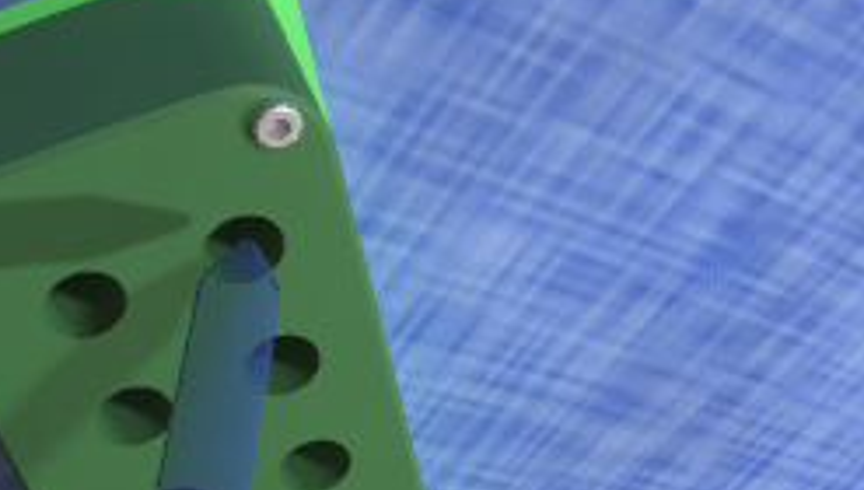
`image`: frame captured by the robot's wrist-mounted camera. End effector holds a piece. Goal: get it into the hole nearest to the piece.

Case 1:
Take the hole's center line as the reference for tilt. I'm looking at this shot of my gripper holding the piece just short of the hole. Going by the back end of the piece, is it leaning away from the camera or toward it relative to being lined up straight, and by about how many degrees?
Toward the camera, 4°

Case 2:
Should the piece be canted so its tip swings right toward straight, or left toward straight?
Left

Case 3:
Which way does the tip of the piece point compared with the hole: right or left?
Right

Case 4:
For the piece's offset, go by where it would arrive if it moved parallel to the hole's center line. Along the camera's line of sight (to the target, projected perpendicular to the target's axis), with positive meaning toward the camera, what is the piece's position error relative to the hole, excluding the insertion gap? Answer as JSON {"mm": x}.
{"mm": 4}

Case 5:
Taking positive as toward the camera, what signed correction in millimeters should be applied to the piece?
-4 mm

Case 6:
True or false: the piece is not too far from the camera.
True
